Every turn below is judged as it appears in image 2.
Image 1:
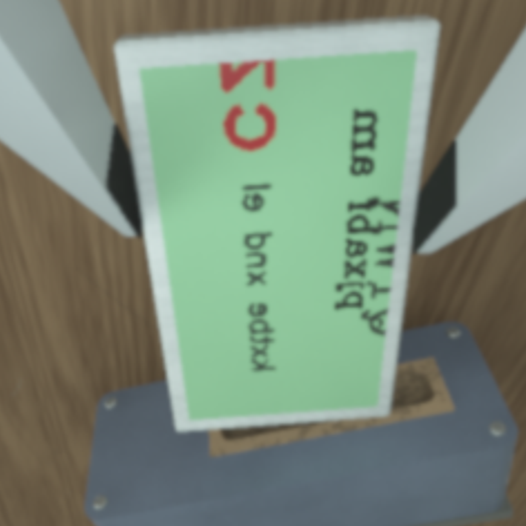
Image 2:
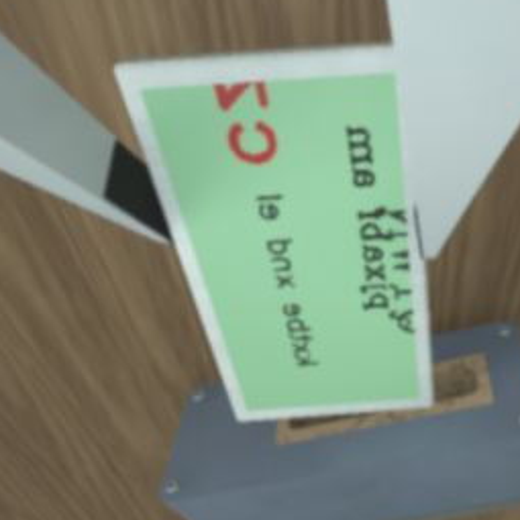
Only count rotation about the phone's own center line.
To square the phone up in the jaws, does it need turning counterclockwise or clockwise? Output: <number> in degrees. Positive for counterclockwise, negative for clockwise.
-7

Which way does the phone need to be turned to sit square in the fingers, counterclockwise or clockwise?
Clockwise
